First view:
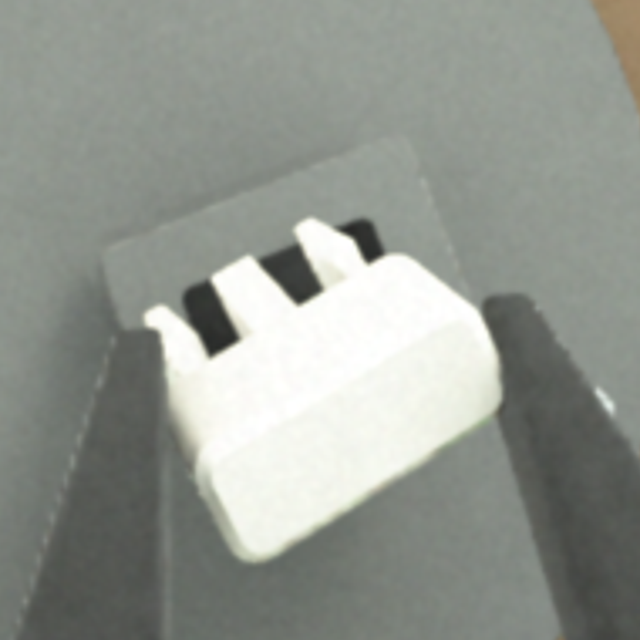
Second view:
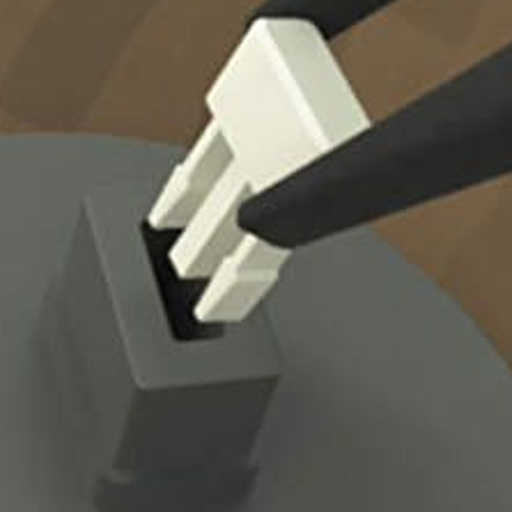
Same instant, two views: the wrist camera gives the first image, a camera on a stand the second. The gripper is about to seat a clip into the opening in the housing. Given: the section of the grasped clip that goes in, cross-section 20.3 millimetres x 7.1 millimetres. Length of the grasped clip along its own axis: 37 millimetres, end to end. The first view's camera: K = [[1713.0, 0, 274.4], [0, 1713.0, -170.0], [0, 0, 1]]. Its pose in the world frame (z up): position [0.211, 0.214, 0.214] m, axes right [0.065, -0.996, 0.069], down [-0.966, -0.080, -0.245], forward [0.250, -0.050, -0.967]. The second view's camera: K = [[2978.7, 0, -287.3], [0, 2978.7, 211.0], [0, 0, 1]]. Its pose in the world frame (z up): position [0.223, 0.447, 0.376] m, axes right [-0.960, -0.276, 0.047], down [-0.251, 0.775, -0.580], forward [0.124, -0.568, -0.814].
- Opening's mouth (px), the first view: (288, 288)
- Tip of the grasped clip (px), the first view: (245, 298)
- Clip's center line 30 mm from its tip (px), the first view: (334, 403)
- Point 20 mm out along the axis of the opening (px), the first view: (305, 291)
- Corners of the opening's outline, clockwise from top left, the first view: (177, 291), (369, 213), (398, 286), (205, 366)
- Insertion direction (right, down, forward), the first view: [-0.07, 0.25, 0.97]
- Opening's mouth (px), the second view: (181, 277)
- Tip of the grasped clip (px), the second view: (195, 267)
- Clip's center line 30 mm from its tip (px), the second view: (296, 119)
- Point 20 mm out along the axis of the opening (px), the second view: (207, 194)
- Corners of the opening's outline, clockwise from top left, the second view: (137, 219), (189, 214), (227, 337), (173, 343)
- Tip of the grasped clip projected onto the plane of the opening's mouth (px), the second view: (182, 307)
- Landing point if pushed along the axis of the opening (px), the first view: (240, 296)
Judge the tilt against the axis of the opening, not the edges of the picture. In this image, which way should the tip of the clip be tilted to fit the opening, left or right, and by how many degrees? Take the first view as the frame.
Right, 11 degrees
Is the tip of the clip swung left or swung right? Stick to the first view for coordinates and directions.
It's swung left.
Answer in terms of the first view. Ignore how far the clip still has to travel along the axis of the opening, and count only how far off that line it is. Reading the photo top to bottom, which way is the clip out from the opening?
Toward the bottom
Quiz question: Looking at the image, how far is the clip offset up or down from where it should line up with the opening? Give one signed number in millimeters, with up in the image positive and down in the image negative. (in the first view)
-0.7 mm
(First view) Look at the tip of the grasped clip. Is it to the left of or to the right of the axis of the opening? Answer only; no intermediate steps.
Left
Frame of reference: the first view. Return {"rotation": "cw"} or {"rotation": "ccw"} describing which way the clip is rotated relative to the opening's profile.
{"rotation": "ccw"}
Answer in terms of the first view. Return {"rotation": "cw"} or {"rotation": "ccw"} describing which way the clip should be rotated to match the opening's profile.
{"rotation": "cw"}
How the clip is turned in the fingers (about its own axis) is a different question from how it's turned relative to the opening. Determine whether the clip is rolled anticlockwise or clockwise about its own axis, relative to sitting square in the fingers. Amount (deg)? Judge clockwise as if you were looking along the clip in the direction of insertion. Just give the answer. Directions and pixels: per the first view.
Anticlockwise, 22°
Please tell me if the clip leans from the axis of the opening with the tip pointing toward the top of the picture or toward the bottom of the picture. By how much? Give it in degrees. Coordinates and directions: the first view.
Up, 14°
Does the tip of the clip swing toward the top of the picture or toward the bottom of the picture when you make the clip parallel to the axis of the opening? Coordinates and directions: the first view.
Down
